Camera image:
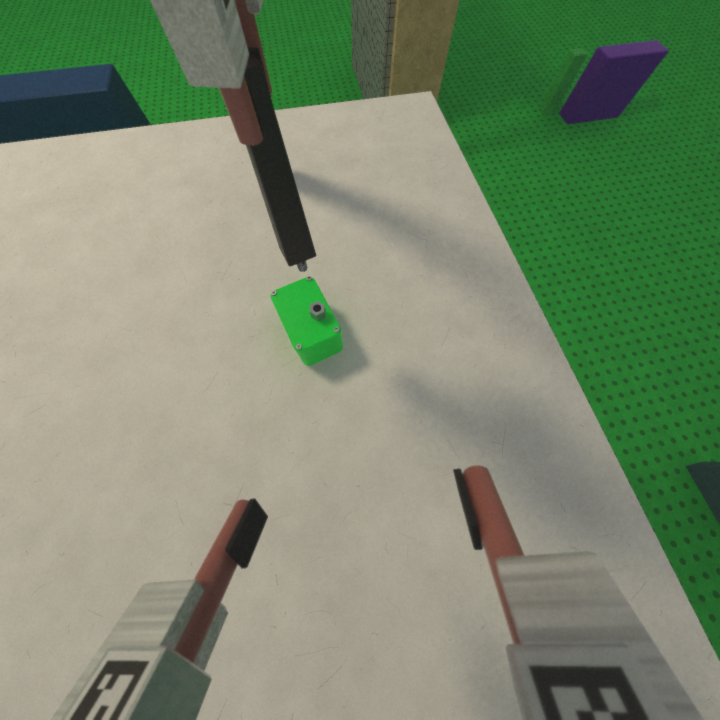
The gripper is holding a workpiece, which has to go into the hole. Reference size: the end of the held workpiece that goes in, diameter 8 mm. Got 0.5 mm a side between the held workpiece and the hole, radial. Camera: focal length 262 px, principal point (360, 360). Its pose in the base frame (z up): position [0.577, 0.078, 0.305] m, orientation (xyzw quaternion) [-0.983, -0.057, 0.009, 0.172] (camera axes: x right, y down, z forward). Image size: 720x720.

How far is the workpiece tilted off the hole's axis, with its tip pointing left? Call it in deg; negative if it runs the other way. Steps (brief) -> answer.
Tip at (303, 268)
50 mm back along its center line: (285, 212)
If it were straight, that would be at (287, 216)
The difference has a component of 0.3 px left
At about 1.58 px/mm, that's 0.3 / 1.58 = 0.2 mm
Its top leans asin(0.2 / 50) = 0° that way
Final answer: 0

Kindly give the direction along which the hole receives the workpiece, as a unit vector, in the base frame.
[0.00, 0.00, -1.00]

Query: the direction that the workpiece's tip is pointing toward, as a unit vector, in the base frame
[0.03, -0.06, -1.00]

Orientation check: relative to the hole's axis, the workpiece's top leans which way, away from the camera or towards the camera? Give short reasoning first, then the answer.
If it were straight, the workpiece would be seen about 40° from end-on
It's seen about 44° from end-on
Its top leans 44 - 40 = 4° away from the camera, so its tip points towards the camera
Final answer: Away

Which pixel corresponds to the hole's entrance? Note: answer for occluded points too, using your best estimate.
(317, 308)

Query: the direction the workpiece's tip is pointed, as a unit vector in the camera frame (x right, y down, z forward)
[0.02, 0.40, 0.92]

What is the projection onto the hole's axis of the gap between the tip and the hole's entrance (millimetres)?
63.0

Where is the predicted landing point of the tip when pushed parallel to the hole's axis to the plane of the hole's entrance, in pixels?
(315, 309)

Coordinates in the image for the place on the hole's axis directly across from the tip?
(305, 267)
